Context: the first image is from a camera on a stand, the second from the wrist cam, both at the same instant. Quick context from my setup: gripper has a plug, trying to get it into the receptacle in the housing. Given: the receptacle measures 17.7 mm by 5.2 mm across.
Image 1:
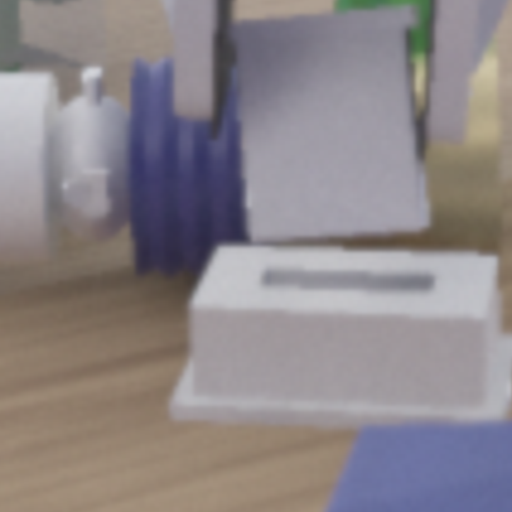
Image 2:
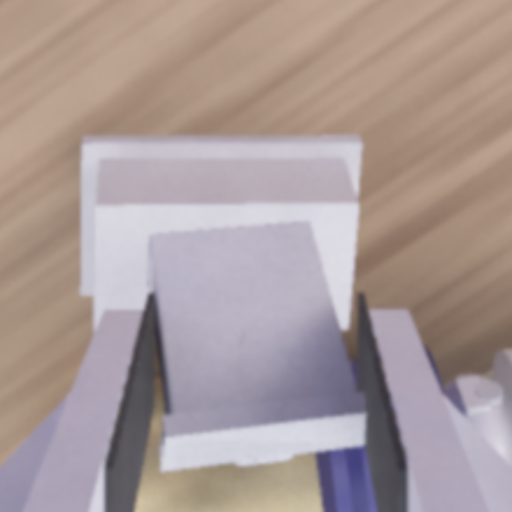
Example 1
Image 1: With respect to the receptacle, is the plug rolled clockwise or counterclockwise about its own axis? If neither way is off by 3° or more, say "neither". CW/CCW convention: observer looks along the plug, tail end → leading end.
neither

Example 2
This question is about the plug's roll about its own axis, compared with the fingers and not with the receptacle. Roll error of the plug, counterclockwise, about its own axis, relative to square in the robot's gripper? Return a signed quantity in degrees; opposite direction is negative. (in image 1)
-6

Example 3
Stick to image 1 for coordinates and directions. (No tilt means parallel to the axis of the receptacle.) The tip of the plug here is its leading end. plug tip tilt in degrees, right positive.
4

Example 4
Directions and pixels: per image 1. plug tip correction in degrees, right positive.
-4

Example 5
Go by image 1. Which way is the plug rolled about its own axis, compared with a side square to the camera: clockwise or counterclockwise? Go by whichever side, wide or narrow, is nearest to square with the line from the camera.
Clockwise

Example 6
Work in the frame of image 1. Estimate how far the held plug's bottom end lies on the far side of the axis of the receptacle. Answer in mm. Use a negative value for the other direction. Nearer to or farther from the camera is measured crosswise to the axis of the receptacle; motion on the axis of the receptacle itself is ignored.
-9.8

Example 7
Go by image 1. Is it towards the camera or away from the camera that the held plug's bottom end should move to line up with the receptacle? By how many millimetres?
9.8 mm away

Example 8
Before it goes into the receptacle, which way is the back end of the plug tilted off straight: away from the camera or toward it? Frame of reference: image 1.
The back end is tilted 17° away from the camera.

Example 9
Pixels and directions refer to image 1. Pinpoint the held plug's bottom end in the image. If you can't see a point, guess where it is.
(339, 235)

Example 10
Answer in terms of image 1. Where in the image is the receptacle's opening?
(347, 280)

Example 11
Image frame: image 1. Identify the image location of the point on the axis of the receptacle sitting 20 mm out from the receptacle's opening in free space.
(343, 92)

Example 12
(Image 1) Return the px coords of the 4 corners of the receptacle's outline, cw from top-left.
(265, 267), (437, 274), (431, 293), (256, 286)

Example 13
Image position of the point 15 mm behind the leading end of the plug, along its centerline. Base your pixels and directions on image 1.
(326, 81)

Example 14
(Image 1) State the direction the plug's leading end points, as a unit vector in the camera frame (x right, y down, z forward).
[0.09, 1.00, -0.04]

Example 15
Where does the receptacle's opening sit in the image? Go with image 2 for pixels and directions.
(225, 269)

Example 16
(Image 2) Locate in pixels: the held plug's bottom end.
(228, 239)

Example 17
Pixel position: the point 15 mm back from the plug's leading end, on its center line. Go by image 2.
(255, 371)

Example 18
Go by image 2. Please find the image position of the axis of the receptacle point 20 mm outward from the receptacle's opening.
(240, 399)

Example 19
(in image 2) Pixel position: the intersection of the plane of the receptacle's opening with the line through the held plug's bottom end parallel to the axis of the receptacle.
(223, 192)

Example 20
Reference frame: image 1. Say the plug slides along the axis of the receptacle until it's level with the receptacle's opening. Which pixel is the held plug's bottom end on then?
(341, 318)
